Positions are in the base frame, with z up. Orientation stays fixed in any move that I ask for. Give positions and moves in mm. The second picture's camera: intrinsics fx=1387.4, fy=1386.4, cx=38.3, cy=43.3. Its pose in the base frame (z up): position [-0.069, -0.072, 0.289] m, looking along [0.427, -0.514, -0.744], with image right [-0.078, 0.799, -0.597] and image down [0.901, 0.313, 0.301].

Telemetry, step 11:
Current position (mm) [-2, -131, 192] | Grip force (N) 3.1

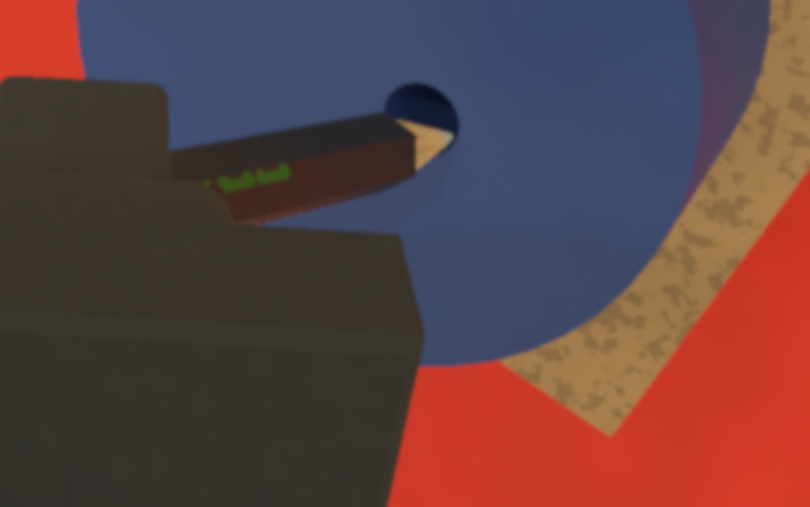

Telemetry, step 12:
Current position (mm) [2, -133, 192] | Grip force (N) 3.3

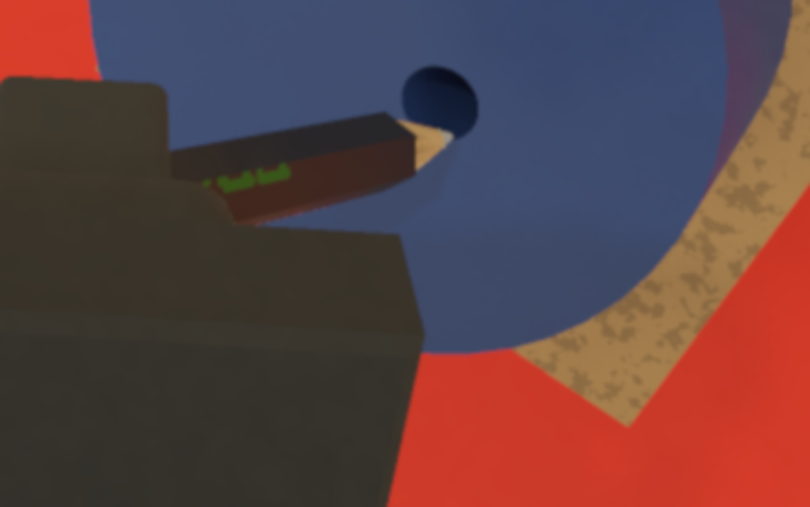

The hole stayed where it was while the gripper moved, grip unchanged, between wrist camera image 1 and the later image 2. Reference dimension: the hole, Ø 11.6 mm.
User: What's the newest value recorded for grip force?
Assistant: 3.3 N
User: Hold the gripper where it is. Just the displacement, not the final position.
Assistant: [0, 0, 0]
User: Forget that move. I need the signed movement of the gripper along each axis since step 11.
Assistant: [4, -2, 0]
